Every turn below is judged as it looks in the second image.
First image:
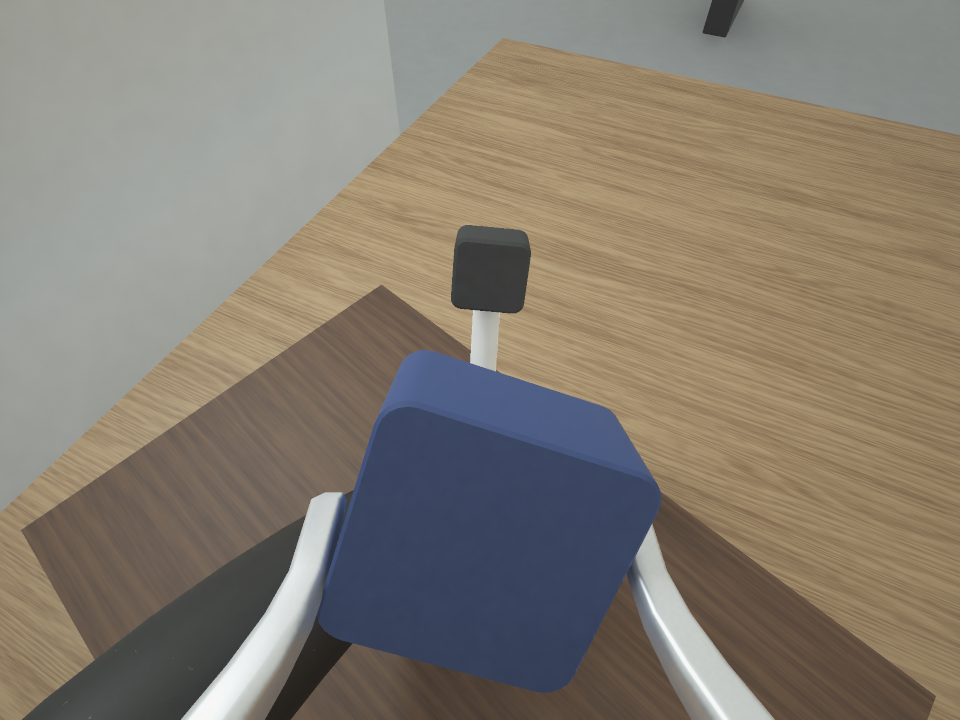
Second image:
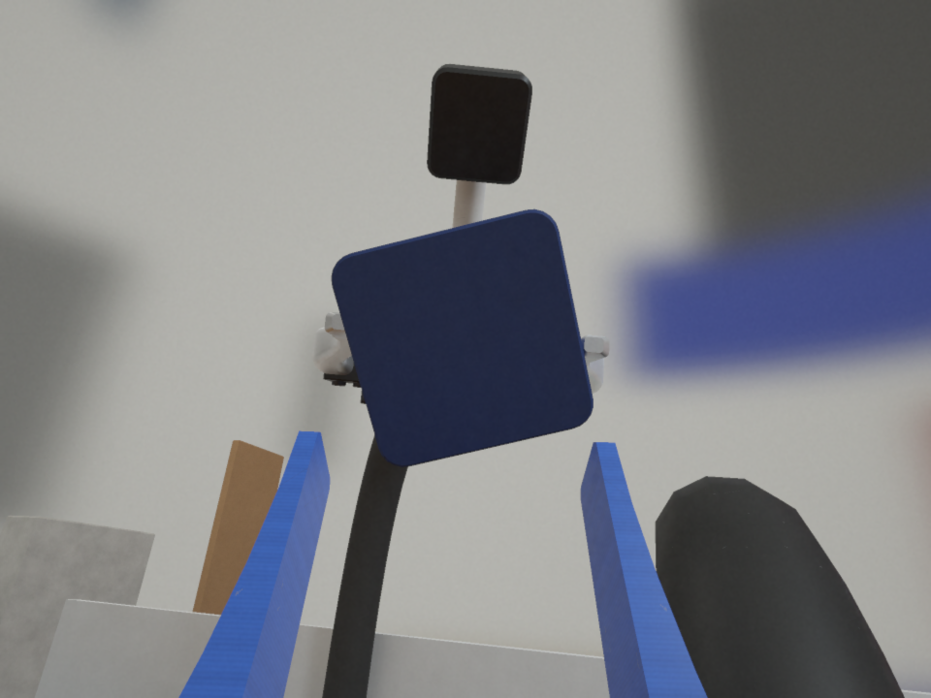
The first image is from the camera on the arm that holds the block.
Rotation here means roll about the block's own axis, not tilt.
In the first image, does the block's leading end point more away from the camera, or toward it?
away
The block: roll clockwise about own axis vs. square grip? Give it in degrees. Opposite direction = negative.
-19
